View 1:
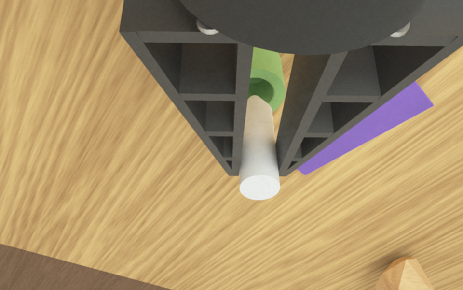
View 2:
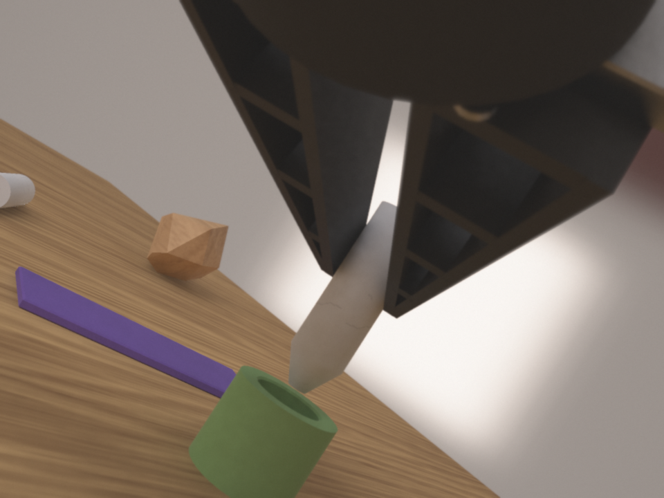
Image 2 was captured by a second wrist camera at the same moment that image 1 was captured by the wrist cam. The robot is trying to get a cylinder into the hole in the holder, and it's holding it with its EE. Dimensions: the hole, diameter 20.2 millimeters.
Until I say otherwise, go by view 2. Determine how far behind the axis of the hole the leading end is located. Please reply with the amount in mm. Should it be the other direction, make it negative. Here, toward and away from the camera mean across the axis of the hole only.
+0.9

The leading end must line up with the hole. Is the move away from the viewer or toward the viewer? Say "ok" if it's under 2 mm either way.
ok

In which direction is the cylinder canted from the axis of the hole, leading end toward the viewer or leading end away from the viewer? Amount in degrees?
0°
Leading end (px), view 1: x=254, y=99
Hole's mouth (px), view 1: x=254, y=94
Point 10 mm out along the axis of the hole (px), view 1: x=255, y=106
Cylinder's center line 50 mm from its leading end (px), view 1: x=258, y=175
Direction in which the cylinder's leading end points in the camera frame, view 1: [0.00, -0.73, 0.69]
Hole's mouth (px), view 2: x=289, y=398
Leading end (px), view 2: x=296, y=387
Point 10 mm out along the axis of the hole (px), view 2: x=309, y=367
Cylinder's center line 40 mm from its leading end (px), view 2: x=374, y=267
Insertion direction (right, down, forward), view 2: [-0.54, 0.84, -0.03]
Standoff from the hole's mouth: 3.3 mm
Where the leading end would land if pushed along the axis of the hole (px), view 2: x=290, y=398
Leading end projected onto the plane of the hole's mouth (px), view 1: x=254, y=95

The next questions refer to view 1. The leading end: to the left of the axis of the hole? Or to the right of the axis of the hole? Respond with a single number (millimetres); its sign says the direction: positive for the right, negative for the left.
-0.1
